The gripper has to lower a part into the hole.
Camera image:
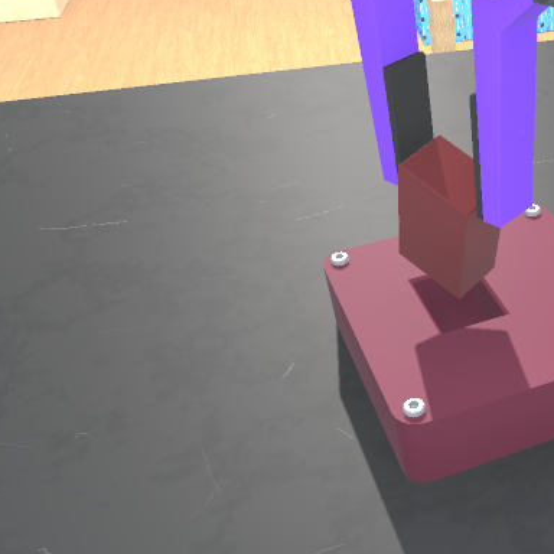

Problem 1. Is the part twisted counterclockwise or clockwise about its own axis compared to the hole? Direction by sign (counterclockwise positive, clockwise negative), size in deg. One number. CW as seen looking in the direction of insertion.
27.8
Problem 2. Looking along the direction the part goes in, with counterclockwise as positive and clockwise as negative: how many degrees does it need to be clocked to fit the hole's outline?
-27.8°
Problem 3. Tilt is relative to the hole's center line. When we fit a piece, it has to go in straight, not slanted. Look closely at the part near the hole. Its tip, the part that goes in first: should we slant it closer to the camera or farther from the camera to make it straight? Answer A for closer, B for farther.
A
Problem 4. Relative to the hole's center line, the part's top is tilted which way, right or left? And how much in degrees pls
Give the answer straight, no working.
right, 6.2 deg
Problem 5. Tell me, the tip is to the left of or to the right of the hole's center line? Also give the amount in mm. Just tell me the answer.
left, 2.1 mm
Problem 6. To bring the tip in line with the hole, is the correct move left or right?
right
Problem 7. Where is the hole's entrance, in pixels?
[457, 296]
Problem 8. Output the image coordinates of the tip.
[446, 261]
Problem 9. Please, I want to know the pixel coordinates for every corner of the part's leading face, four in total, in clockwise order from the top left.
[401, 254], [435, 226], [491, 268], [458, 298]
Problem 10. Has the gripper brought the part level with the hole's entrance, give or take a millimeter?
no
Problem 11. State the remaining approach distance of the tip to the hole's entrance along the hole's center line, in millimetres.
12.0 mm
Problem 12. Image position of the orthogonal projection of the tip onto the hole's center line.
[454, 261]
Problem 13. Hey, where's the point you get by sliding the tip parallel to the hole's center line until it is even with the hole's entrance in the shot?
[450, 295]
